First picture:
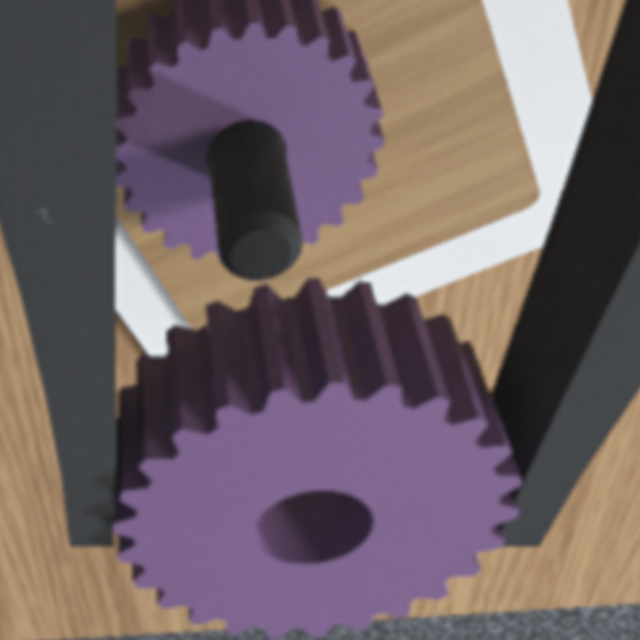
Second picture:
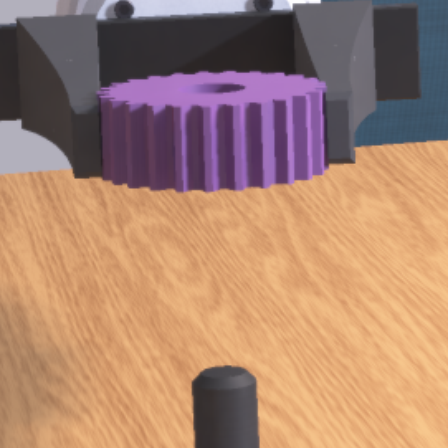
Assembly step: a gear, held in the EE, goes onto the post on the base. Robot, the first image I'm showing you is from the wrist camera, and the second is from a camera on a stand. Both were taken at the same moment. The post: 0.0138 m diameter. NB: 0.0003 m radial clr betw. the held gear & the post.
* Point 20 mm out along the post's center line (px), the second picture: [219, 279]
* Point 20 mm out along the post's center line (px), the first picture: [273, 338]
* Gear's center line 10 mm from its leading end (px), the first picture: [305, 481]
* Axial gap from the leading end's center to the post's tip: 42.3 mm
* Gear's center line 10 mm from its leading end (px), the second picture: [213, 123]
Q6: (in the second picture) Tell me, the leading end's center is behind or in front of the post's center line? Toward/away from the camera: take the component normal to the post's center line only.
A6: Behind
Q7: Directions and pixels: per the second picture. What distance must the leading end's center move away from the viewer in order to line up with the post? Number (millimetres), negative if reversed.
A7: -4.6
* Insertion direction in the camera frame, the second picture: [0.04, 0.99, 0.10]
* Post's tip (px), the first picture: [261, 255]
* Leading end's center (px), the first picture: [295, 425]
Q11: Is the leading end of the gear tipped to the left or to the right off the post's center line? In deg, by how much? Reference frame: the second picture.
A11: 1 degree left
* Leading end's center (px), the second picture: [214, 170]
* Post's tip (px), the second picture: [223, 371]
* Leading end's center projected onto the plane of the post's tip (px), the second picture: [223, 366]
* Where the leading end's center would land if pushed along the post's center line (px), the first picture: [265, 231]
